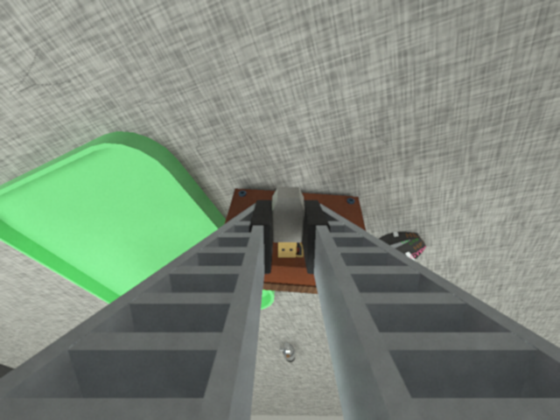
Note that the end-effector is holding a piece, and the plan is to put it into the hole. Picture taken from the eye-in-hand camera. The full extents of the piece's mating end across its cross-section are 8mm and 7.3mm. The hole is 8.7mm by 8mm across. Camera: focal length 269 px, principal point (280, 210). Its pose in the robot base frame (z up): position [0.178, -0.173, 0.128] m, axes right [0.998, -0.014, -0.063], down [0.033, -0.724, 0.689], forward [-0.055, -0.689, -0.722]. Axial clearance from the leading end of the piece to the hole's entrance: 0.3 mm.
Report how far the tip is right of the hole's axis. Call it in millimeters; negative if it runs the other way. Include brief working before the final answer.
Tip at (286, 251), hole at (292, 248)
Gap along the axis ≈ 0.3 mm
Pushed straight in, it lands at (286, 251)
Its miss has a component of 5.5 px left
Scale that way ≈ 2.11 px/mm
Offset = 5.5 / 2.11 = 2.6 mm
So: -2.6

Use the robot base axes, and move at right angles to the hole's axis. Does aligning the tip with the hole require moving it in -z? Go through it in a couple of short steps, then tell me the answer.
Move right ≈ 2.6 mm, along [1.00, -0.05, 0.04]
Move away from the camera ≈ 2.3 mm, along [0.04, 0.00, -1.00]
z: 2.6 × 0.04 + 2.3 × -1.0 = -2.2 mm
So: yes

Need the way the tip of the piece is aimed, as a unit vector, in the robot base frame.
[-0.01, -1.00, -0.01]

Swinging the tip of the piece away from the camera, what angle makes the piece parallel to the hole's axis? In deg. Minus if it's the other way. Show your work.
If it were straight, the piece would be seen about 38° from end-on
It's seen about 37° from end-on
Its back end leans 38 - 37 = 1° toward the camera, so its tip points away from the camera
So: -1

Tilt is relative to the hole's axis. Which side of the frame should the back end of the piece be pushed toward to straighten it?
Right

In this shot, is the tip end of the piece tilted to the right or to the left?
It's tilted to the right.

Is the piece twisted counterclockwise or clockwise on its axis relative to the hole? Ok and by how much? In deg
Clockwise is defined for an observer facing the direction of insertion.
counterclockwise, 4 deg

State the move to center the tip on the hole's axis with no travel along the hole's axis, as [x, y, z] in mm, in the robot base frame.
[2.7, -0.1, -2.2]

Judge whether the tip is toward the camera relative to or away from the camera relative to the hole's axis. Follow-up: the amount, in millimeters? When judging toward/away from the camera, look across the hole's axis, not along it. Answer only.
toward, 2.3 mm

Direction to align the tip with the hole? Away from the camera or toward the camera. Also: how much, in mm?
away, 2.3 mm
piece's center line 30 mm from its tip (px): (288, 204)
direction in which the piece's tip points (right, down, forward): [0.00, 0.72, 0.69]
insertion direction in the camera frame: [-0.04, 0.72, 0.69]
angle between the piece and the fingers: 65 deg
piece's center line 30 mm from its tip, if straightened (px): (290, 203)
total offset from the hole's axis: 3.5 mm
